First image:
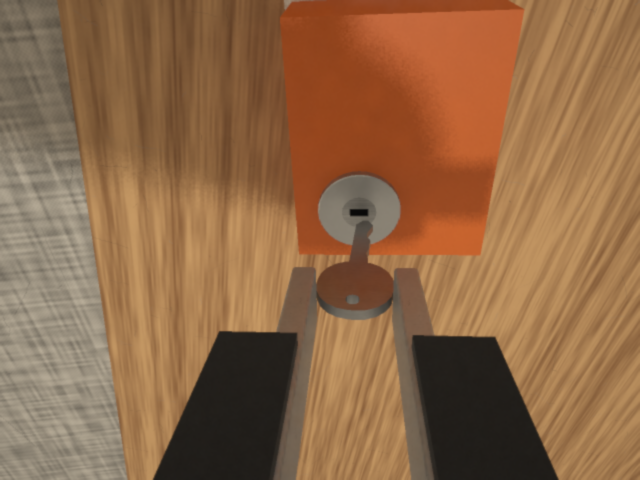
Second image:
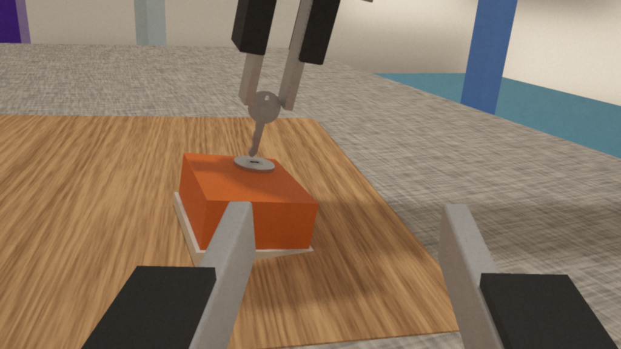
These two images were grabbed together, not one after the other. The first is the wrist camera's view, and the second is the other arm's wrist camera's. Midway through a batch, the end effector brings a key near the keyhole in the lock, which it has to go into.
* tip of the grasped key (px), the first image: (365, 223)
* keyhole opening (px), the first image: (359, 212)
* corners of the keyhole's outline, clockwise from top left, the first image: (349, 209), (368, 209), (368, 216), (349, 216)
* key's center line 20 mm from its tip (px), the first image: (360, 256)
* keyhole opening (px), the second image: (254, 162)
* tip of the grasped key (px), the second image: (251, 156)
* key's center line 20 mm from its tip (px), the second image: (258, 129)
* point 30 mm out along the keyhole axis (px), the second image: (261, 121)
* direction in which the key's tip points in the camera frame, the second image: [-0.29, 0.92, 0.26]
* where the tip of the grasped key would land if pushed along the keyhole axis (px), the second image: (250, 160)
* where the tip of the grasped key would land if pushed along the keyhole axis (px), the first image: (365, 218)
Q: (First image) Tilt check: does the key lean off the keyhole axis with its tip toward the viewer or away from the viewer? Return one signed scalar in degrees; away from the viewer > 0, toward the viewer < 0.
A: 0
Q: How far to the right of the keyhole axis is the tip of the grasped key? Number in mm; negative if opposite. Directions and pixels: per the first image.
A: 2.3
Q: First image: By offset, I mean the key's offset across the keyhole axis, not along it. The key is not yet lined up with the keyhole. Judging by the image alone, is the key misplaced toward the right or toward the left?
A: Toward the right
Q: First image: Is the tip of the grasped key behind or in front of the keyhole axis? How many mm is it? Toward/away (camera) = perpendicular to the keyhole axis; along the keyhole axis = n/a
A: behind, 2.6 mm
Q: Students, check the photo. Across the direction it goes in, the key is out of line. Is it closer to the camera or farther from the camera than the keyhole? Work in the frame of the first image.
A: Farther
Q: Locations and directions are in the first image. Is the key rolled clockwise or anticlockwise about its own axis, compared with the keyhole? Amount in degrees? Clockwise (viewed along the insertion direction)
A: 0°
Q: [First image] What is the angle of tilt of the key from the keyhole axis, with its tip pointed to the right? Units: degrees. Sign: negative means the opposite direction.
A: 6
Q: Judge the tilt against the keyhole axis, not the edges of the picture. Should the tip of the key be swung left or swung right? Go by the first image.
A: It should be swung left.
